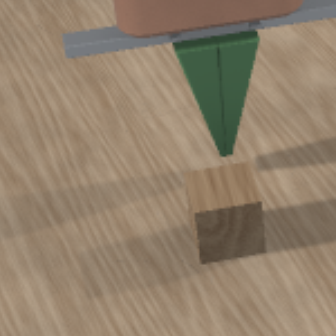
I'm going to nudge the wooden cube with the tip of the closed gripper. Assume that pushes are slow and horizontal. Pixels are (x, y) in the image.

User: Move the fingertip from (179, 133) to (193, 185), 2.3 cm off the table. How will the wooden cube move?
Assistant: It slides, and turns counterclockwise by about 15° (seen from above).
